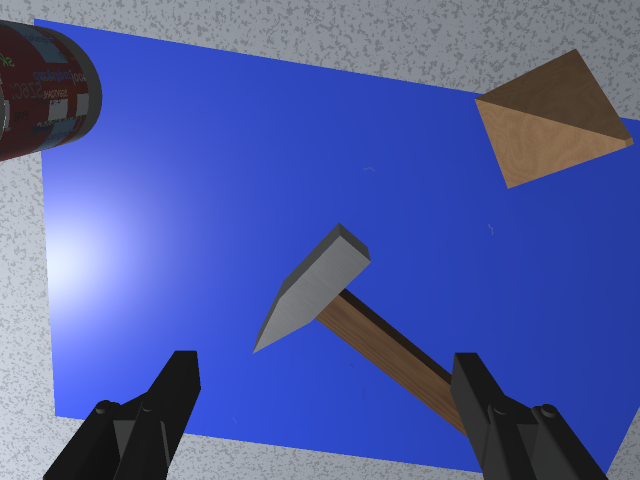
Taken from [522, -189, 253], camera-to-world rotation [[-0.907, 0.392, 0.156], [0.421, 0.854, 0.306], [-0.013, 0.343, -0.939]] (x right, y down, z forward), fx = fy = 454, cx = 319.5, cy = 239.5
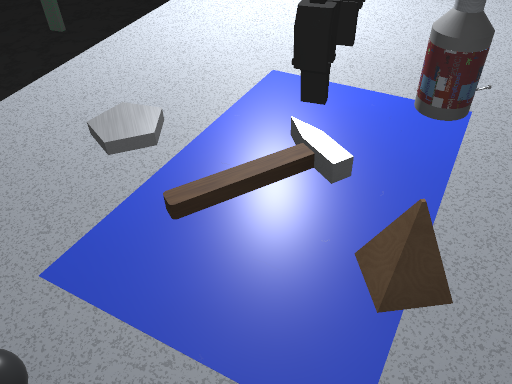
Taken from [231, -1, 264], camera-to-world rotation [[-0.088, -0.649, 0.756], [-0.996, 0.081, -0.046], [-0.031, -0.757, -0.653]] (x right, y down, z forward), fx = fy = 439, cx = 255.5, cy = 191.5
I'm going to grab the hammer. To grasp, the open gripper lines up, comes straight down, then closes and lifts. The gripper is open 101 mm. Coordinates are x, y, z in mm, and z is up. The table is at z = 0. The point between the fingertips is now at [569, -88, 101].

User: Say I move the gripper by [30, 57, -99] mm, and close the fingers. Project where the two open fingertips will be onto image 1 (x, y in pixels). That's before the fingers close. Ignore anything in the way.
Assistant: [242, 360] and [397, 361]

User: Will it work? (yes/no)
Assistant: no

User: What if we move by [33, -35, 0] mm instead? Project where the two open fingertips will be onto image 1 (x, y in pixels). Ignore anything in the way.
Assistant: [81, 331] and [341, 333]

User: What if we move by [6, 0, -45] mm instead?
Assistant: [212, 319] and [417, 320]

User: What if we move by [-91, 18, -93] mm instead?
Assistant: [394, 239] and [571, 240]

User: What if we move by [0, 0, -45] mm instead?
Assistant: [223, 314] and [428, 316]

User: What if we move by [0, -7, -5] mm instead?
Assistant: [193, 350] and [443, 352]

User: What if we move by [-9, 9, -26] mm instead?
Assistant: [240, 343] and [461, 344]
